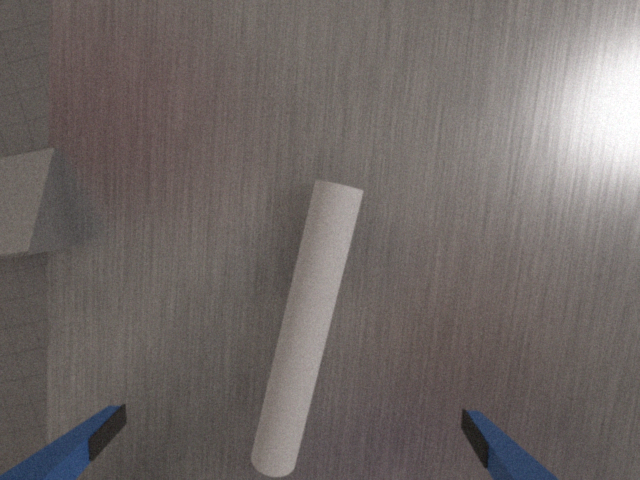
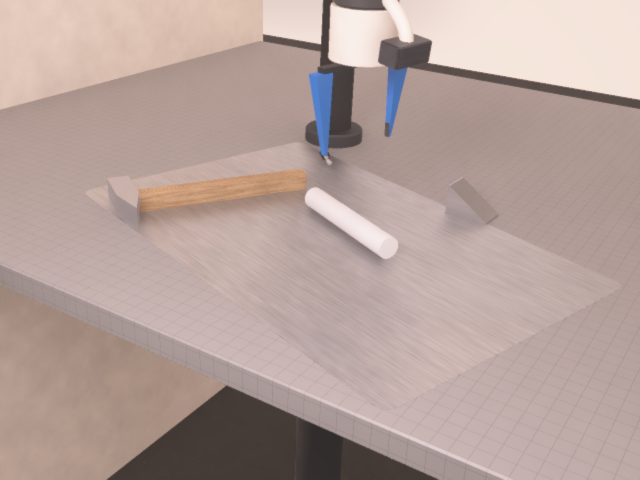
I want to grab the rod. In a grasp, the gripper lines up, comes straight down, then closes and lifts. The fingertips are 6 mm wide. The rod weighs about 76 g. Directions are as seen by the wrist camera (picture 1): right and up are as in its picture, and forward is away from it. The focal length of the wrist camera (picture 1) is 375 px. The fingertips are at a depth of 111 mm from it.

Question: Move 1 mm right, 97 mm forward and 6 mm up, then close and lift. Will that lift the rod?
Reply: Yes.

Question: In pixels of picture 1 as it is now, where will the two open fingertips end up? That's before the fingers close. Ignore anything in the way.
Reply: [218, 322] and [397, 324]
